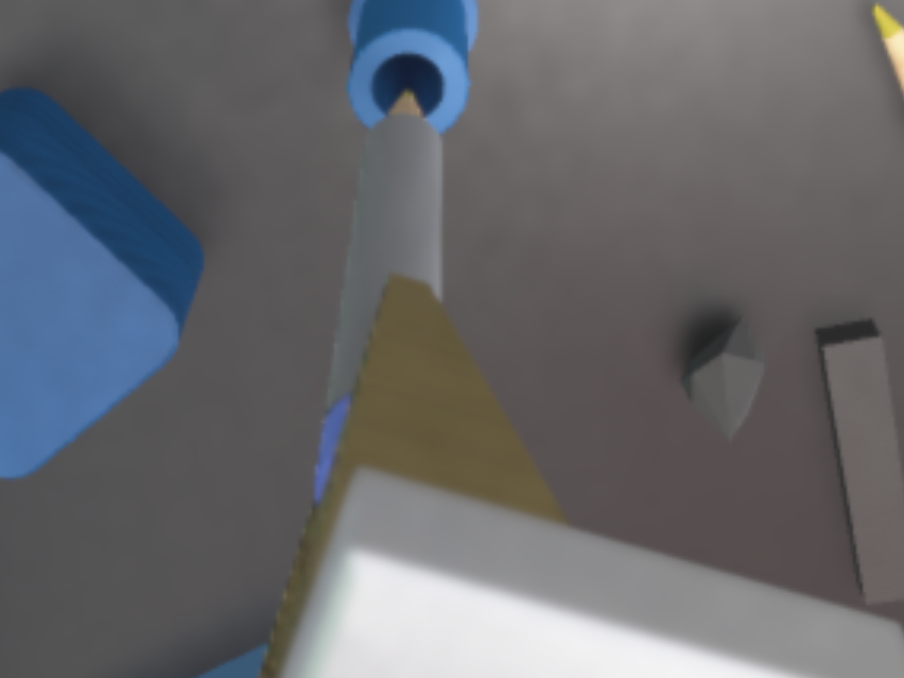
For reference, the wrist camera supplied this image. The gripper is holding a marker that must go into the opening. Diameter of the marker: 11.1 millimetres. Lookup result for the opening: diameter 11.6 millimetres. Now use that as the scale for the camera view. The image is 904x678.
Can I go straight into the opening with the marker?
Yes. It's lined up and straight, so push it straight in.

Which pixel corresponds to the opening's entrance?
x=407, y=87

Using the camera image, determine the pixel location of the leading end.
x=407, y=94

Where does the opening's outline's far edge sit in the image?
x=404, y=121

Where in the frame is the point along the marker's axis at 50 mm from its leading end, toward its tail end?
x=396, y=231

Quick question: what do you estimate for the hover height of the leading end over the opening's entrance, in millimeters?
3 mm

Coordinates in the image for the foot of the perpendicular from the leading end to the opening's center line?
x=407, y=94

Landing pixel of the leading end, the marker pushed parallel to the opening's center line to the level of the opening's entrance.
x=407, y=87

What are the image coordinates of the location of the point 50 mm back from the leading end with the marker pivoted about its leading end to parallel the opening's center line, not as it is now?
x=396, y=231
